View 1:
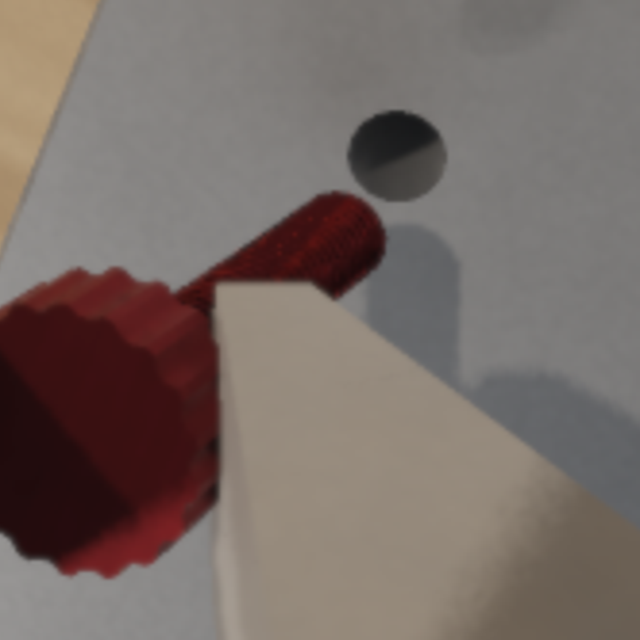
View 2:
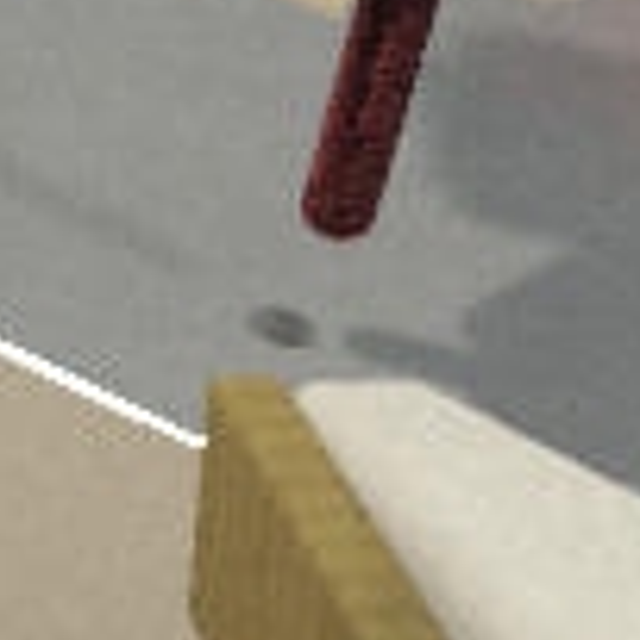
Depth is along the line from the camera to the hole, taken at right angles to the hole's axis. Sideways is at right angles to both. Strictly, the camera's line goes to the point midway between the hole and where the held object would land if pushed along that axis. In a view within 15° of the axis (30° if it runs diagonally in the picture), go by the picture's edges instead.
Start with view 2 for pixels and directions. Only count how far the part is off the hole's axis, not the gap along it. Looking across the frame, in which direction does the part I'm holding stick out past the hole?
To the right.

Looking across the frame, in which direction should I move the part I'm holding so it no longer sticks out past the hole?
To the left.

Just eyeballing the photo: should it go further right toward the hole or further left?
It should go further left.

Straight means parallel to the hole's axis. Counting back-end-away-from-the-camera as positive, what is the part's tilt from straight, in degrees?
-18 degrees

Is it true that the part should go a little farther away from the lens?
Yes

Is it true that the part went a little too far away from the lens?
No

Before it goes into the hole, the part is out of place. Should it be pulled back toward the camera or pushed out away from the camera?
Pushed out
